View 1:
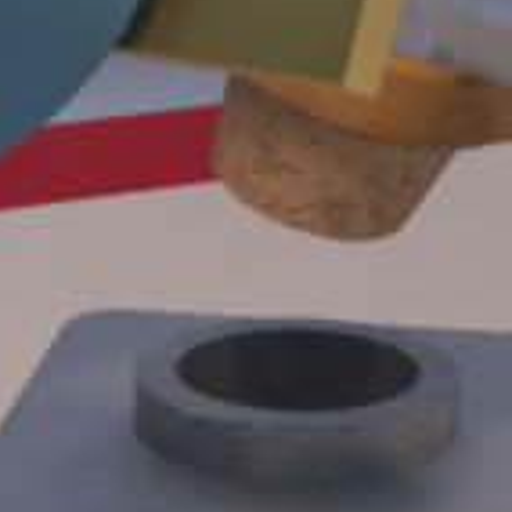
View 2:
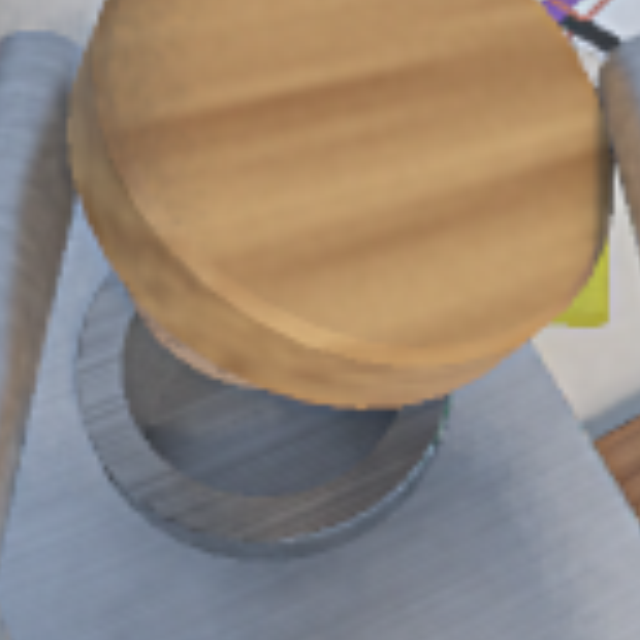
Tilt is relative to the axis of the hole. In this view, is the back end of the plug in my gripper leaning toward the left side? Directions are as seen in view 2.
No
